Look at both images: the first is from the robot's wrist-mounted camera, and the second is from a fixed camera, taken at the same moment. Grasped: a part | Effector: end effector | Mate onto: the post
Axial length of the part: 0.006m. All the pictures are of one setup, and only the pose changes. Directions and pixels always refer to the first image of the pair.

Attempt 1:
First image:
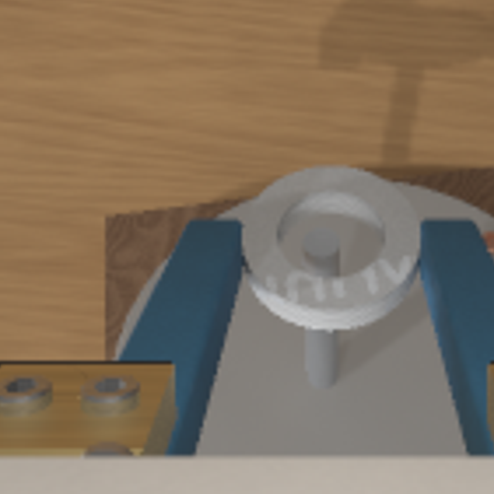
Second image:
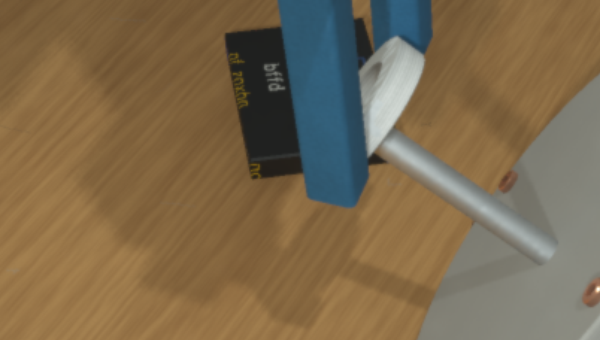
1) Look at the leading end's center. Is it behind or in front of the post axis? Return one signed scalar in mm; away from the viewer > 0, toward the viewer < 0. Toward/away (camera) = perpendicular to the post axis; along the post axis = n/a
-3.0

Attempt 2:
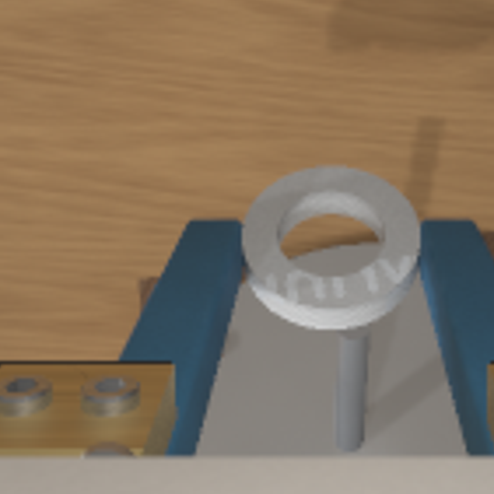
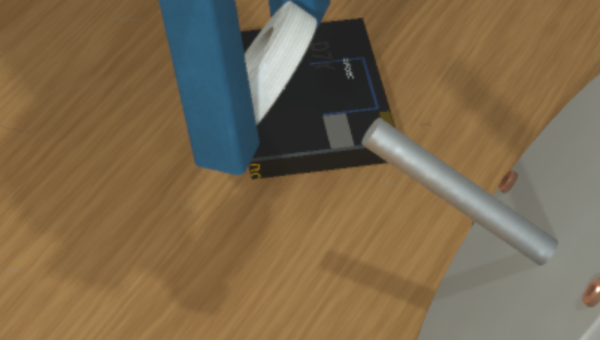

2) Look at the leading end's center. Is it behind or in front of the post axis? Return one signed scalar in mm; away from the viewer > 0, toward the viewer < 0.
-0.2

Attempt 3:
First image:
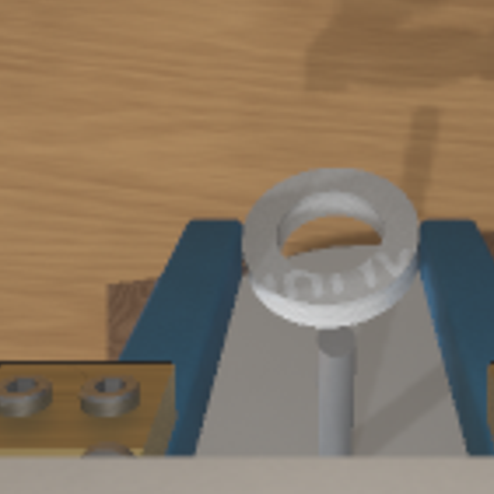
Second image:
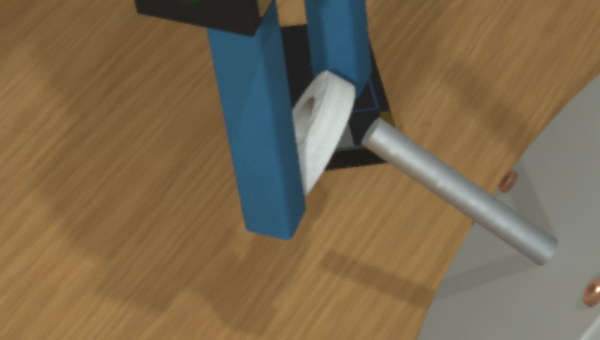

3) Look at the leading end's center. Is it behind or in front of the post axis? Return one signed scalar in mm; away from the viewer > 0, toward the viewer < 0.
13.8

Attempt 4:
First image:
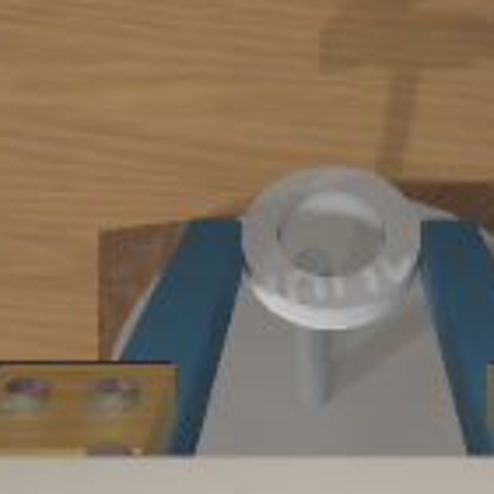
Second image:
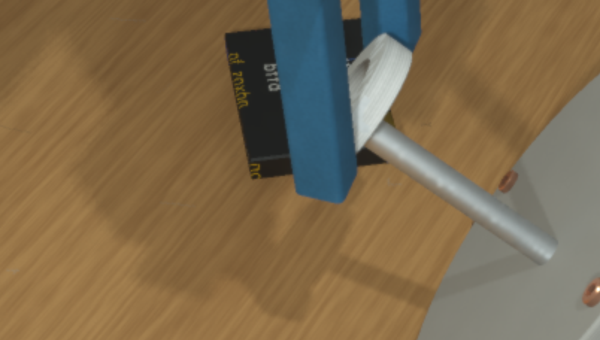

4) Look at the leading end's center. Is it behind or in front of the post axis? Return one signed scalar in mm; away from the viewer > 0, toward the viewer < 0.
-0.2

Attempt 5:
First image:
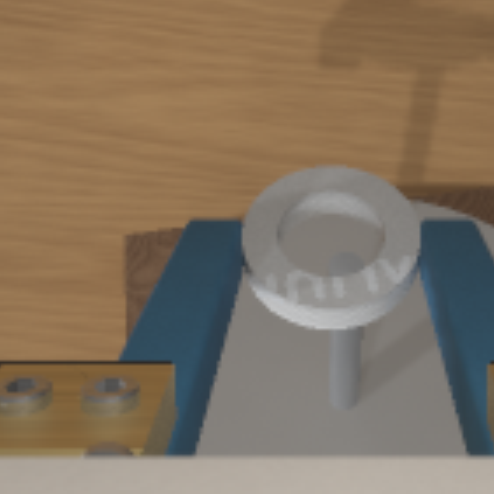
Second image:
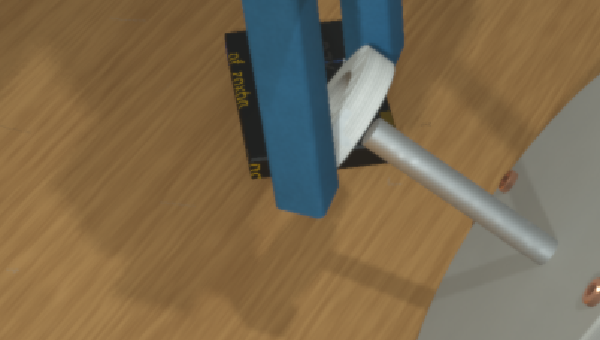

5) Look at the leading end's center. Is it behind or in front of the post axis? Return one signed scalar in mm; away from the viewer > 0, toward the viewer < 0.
-0.8

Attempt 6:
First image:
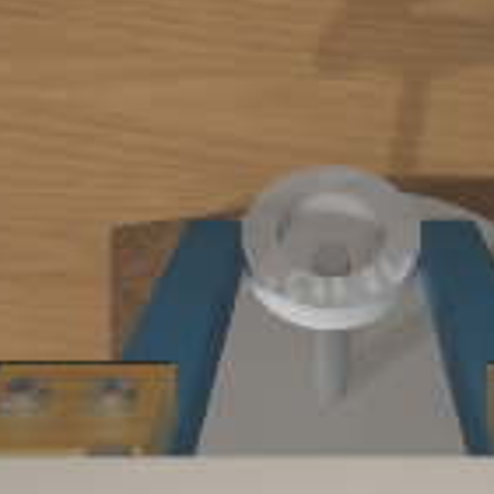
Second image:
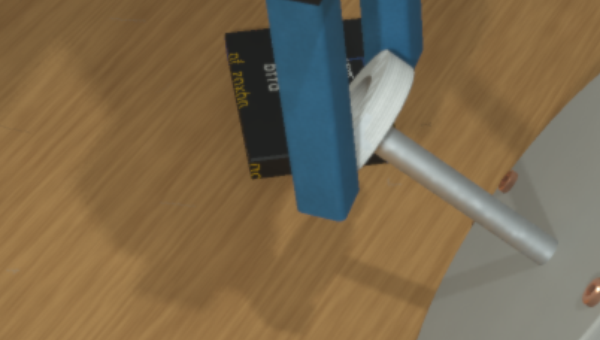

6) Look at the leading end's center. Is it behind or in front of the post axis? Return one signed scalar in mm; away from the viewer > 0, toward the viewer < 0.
0.0
